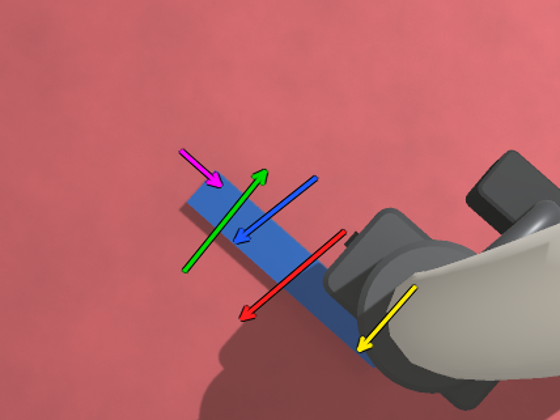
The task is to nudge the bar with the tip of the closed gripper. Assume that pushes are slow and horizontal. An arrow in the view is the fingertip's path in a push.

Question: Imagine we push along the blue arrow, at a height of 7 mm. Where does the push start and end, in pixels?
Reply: From [315, 178] to [236, 240]

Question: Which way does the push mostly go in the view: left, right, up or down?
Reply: left

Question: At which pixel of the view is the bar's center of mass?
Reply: [295, 268]

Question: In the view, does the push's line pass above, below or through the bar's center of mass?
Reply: Above it

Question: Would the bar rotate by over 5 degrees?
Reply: Yes.
